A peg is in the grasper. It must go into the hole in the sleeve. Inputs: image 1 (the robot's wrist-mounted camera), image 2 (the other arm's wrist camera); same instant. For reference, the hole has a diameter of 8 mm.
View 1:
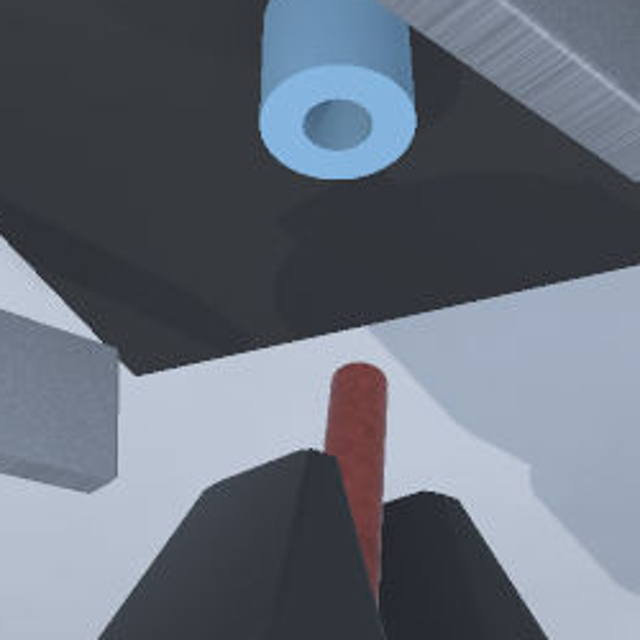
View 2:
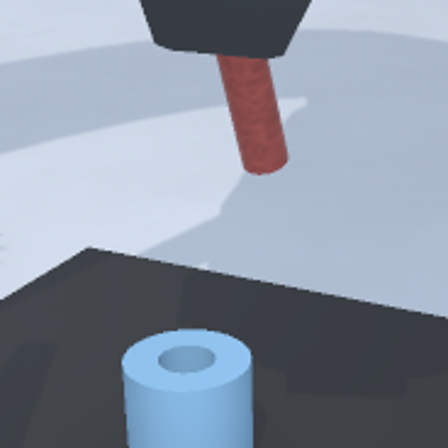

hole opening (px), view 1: (337, 125)
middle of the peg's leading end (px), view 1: (359, 384)
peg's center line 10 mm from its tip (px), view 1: (354, 444)
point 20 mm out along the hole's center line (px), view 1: (340, 263)
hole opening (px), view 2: (186, 358)
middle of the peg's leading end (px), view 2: (265, 160)
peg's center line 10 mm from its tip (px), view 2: (251, 99)
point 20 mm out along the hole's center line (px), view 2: (180, 222)
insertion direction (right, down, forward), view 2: [0.02, 0.91, 0.41]
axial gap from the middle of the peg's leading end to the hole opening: 23.8 mm
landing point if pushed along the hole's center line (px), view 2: (267, 315)
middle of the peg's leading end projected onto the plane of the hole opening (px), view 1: (354, 225)

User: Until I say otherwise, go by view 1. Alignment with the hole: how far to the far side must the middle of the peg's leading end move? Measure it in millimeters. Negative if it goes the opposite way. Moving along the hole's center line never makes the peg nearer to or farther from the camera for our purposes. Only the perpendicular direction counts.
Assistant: -17.2

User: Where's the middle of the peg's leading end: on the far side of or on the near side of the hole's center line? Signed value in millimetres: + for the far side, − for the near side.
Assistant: 17.2

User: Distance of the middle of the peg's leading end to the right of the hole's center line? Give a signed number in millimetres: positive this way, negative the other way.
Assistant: 1.7

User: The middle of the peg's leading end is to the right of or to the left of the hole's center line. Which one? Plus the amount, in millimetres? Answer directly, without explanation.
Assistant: 1.7 mm right

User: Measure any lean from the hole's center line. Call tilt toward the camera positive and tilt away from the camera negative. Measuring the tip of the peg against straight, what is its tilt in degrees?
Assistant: -18°

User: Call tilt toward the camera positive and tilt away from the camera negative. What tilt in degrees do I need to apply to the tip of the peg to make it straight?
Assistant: +18°

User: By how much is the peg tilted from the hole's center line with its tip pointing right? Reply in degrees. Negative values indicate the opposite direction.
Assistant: 4

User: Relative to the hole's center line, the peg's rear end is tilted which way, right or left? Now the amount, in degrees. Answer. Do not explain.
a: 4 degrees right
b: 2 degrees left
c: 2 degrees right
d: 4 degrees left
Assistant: d

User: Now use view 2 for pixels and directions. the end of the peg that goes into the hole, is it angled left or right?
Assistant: right

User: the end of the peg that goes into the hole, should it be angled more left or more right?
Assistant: left
